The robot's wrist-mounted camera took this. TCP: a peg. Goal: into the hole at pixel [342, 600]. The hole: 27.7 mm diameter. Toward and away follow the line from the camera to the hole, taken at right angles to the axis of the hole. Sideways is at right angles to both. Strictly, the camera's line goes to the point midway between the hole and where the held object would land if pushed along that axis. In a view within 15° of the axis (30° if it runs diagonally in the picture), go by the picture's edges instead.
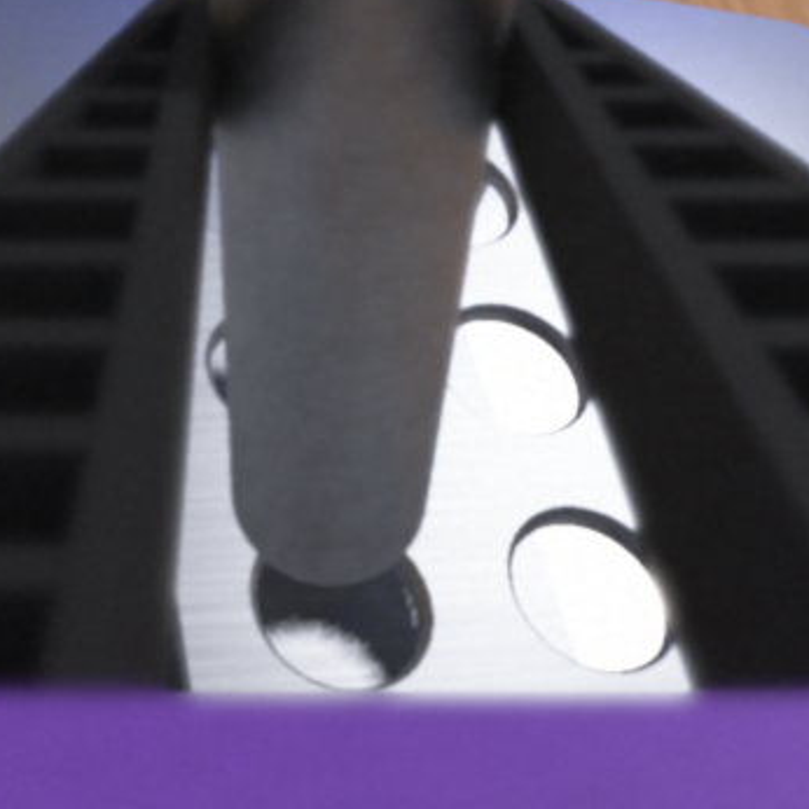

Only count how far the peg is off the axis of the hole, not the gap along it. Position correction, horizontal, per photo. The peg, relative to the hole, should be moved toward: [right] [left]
Right
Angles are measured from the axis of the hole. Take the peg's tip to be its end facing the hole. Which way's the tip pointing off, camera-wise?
Away from the camera.
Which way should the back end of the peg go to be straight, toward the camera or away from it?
Away from the camera, by 14°.
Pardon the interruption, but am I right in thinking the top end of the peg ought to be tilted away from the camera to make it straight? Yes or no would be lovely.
Yes
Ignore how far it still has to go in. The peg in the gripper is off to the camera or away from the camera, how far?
To the camera, 15.6 mm.
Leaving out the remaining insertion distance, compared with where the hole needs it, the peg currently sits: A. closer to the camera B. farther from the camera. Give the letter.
A
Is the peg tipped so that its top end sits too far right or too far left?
left
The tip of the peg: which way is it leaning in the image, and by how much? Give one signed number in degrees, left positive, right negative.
-8°
